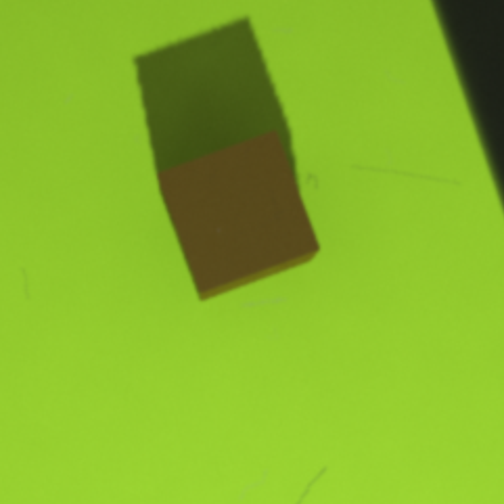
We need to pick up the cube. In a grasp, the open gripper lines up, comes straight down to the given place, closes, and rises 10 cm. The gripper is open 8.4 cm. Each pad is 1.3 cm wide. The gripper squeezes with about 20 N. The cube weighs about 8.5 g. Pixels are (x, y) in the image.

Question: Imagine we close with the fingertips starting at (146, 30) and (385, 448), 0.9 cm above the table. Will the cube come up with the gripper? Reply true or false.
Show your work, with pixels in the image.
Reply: Way in: clear.
The fingers overlap it by 1.3 cm from their tips.
Width at the pads: 2.2 cm
Once gripped, the pads press on it head-on.
Weight: about 8.5 g
Center of mass: (236, 219), 0.4 cm horizontally from the middle of where it's gripped
The pads can hold that.
Answer: true
